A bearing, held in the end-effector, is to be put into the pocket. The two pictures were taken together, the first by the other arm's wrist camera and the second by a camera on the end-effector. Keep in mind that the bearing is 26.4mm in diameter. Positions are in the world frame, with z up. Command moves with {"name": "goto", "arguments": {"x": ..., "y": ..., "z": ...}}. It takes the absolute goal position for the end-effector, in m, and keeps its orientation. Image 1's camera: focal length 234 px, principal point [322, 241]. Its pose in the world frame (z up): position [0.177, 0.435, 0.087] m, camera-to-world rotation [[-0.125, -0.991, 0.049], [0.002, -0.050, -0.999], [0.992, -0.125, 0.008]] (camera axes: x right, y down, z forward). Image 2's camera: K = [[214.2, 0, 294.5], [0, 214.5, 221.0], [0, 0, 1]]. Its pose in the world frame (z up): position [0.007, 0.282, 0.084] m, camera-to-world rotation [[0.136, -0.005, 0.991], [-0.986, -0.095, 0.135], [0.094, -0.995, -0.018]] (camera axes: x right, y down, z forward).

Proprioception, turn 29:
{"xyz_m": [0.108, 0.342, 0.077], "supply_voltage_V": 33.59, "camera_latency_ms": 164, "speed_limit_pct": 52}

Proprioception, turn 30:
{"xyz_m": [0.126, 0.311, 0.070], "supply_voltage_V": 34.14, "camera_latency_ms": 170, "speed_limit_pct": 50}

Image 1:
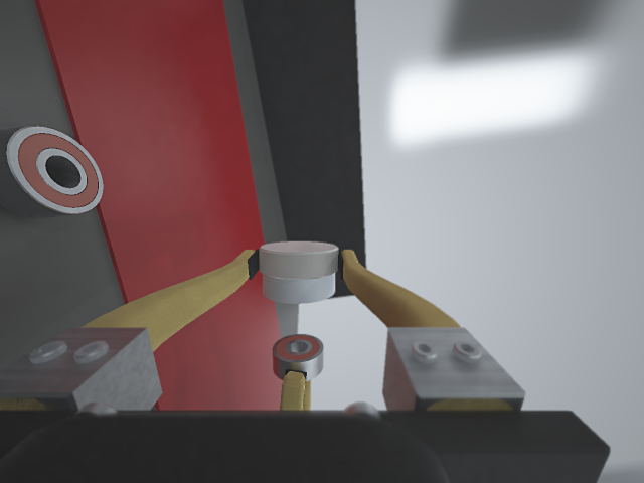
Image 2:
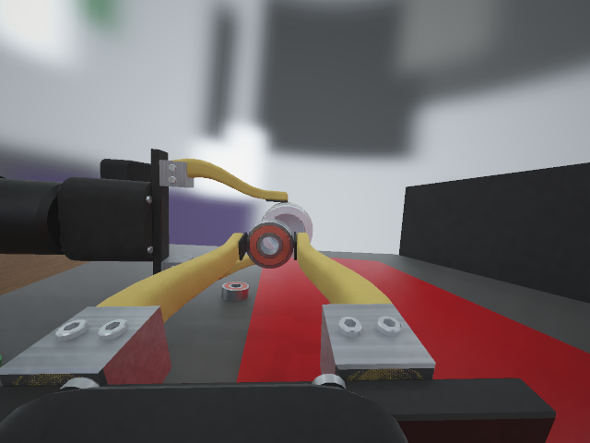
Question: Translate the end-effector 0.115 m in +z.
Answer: {"name": "goto", "arguments": {"x": 0.126, "y": 0.311, "z": 0.185}}
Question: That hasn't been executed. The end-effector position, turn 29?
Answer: [0.108, 0.342, 0.077]
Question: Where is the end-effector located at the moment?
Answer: [0.126, 0.311, 0.070]
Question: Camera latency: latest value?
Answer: 170 ms
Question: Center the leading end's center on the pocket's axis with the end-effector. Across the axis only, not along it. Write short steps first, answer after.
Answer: Now at [0.126, 0.311, 0.070]
Move by [0.001, -0.008, 0.000]
x: 0.126 + 0.001 = 0.127
y: 0.311 - 0.008 = 0.303
z: 0.070 + 0.000 = 0.070
Final answer: {"name": "goto", "arguments": {"x": 0.127, "y": 0.303, "z": 0.070}}
